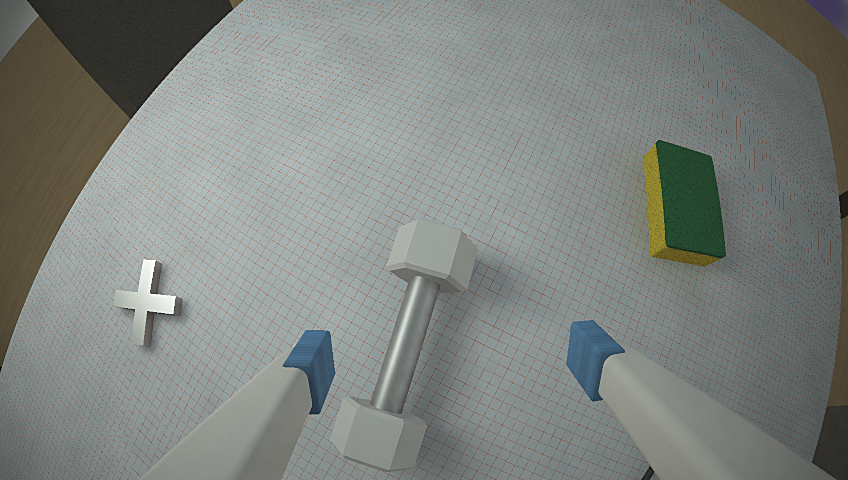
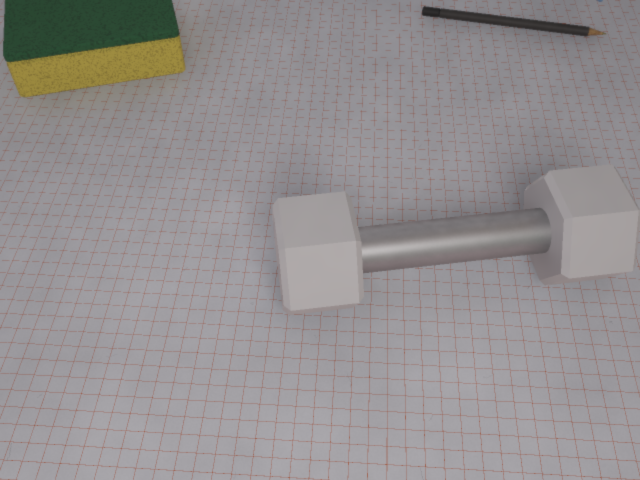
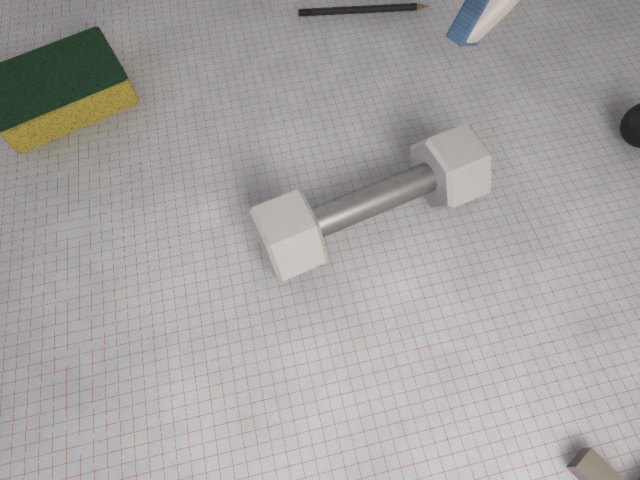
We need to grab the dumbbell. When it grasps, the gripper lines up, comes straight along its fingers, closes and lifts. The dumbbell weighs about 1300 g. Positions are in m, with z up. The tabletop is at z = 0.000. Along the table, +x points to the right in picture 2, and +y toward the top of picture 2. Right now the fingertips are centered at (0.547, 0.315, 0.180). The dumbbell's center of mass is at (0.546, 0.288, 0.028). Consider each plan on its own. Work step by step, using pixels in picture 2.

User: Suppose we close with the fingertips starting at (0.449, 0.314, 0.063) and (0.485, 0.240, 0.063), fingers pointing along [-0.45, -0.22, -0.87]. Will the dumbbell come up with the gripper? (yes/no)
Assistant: Open fingertips: (261, 156) and (334, 274)
Their height above the table: 0.063 m
Way in: clear.
Between the pads: nothing. They close 0.004 m short of it.
Answer: no

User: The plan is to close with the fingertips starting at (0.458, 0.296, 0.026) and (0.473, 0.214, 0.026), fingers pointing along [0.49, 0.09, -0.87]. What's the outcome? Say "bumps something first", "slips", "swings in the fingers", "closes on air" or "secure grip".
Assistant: Open fingertips: (279, 231) and (306, 367)
Their height above the table: 0.026 m
Way in: a finger hits the dumbbell at (275, 206).
Answer: bumps something first
